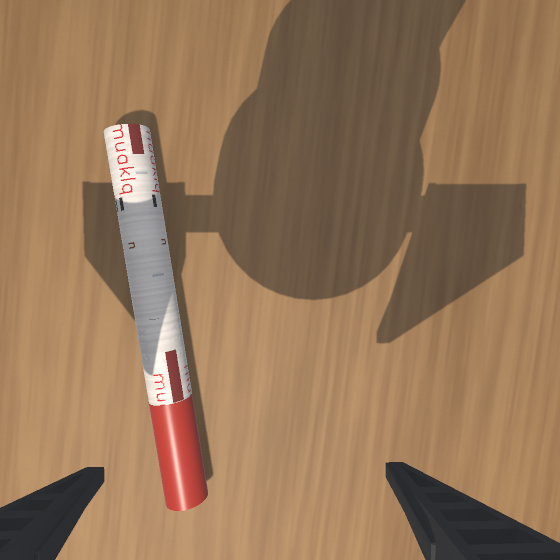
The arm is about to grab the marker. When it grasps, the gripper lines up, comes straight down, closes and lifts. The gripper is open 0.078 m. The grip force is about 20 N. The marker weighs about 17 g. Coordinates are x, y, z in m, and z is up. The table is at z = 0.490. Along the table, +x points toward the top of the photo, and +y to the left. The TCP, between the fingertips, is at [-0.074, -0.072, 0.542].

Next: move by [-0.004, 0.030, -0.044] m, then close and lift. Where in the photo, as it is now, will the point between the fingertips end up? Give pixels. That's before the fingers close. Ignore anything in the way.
[173, 421]

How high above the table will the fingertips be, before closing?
0.007 m

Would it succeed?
Yes

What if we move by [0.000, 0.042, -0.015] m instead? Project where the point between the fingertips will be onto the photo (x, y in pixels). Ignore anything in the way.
[115, 449]

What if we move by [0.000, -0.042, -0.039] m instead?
[362, 415]

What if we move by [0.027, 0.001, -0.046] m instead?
[250, 342]

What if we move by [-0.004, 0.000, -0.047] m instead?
[252, 419]

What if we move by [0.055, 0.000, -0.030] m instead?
[249, 269]

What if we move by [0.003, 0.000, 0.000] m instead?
[246, 462]
